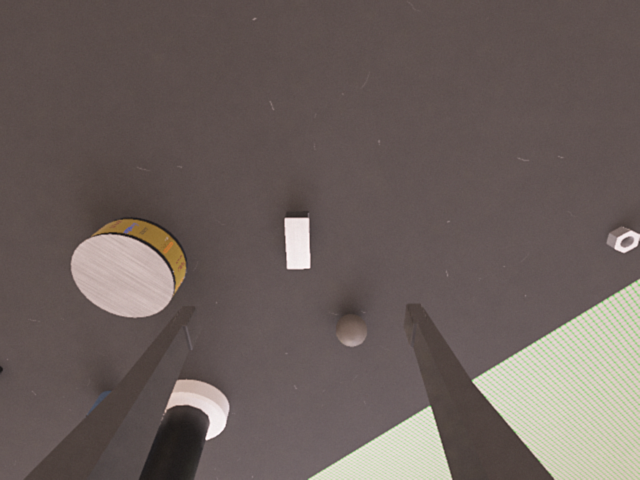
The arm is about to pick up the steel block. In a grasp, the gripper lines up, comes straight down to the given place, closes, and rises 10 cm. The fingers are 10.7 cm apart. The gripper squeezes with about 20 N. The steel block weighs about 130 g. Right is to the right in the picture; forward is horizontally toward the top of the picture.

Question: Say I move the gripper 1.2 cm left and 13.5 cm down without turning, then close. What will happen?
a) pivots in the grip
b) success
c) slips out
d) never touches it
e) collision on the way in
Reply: b

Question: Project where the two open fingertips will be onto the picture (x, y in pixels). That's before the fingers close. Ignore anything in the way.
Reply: (233, 215) and (355, 213)

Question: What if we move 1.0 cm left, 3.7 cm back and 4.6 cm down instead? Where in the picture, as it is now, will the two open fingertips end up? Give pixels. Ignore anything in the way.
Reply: (214, 315) and (368, 313)

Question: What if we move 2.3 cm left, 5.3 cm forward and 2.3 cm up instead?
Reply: (98, 250) and (374, 247)
